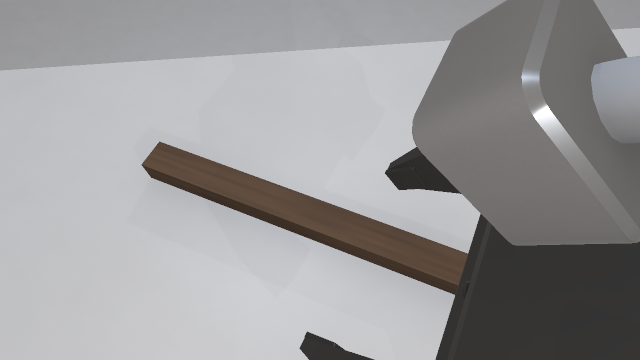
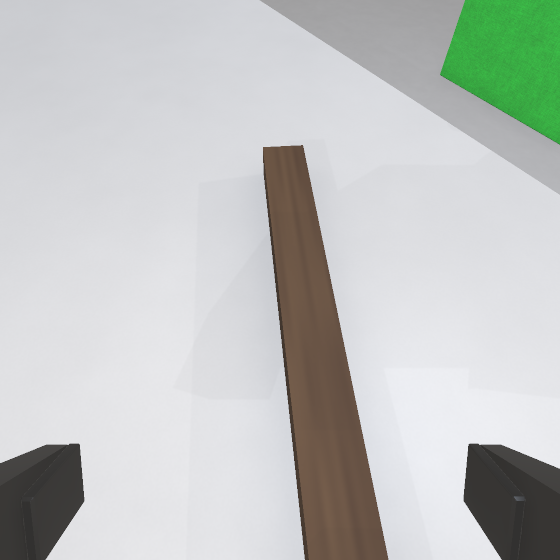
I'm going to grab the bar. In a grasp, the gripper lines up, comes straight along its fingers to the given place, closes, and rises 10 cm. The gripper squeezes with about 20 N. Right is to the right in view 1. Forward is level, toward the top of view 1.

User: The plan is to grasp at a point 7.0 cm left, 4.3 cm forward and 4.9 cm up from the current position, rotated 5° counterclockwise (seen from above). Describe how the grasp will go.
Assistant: The fingers miss it, and close on air.
